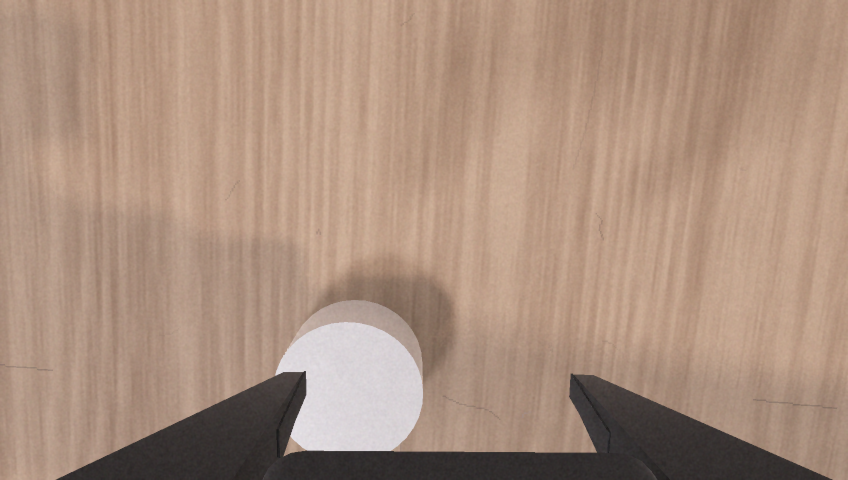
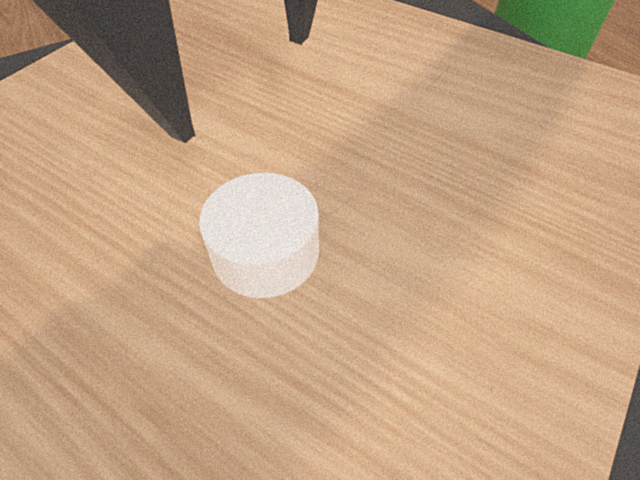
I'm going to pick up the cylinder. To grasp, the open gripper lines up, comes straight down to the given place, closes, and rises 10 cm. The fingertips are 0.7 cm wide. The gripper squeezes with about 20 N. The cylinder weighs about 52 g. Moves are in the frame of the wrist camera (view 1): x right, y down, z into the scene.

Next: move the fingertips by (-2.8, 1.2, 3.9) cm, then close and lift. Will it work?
No

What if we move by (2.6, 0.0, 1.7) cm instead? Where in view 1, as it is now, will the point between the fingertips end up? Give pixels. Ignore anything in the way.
(523, 370)

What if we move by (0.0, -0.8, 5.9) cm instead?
(434, 323)

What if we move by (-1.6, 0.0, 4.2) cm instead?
(387, 354)

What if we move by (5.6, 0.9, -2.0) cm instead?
(675, 441)

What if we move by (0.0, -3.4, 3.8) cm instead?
(435, 254)

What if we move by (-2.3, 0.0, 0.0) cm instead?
(355, 384)
